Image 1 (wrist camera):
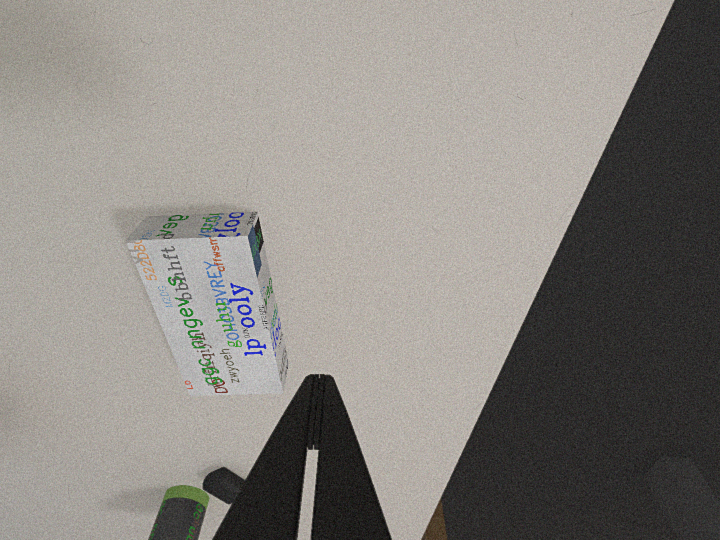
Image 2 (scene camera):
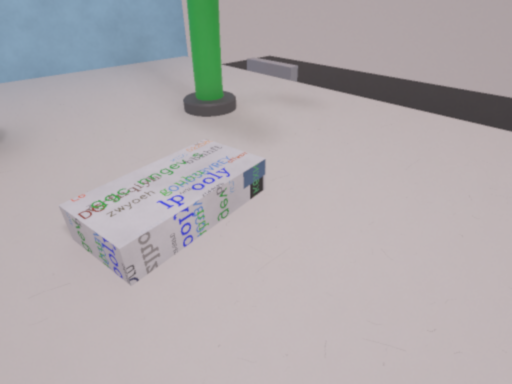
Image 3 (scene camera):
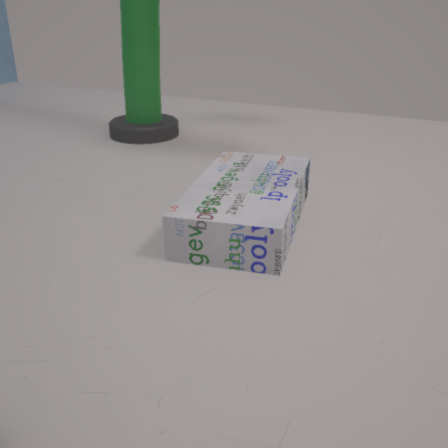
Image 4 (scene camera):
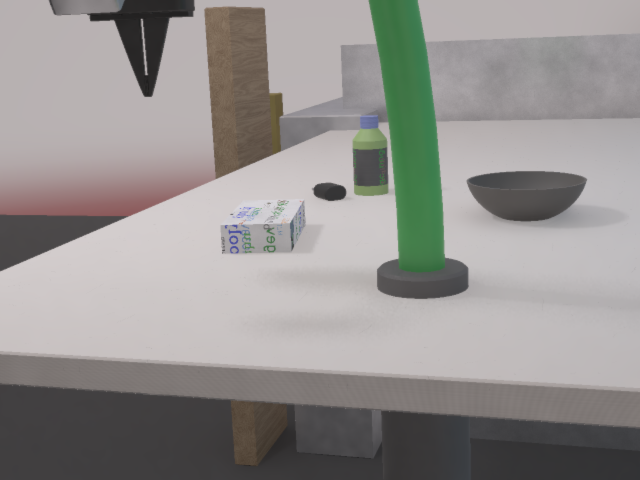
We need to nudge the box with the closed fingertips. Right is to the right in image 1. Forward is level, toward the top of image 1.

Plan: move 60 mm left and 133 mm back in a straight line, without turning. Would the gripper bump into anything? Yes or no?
No
